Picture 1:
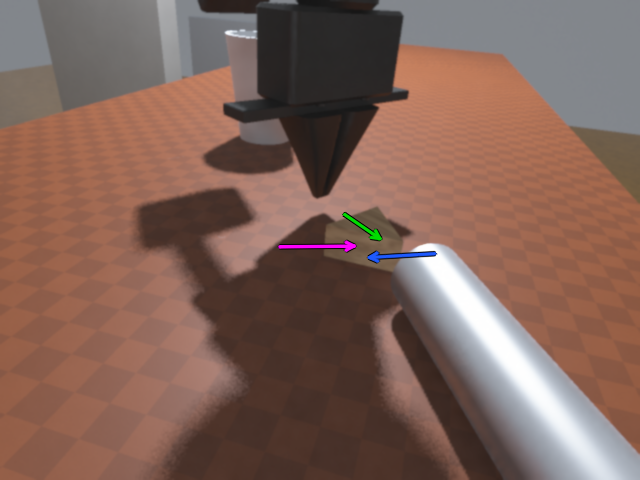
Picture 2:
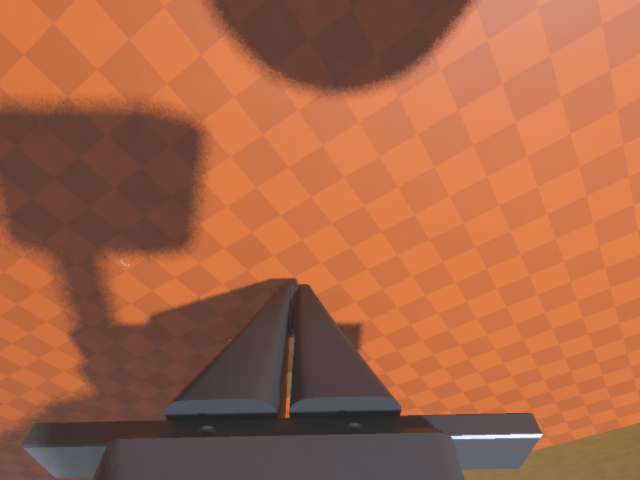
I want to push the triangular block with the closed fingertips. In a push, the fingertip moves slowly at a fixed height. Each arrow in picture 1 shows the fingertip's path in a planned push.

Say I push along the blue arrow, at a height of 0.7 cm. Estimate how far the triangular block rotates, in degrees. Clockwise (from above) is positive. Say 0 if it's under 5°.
53
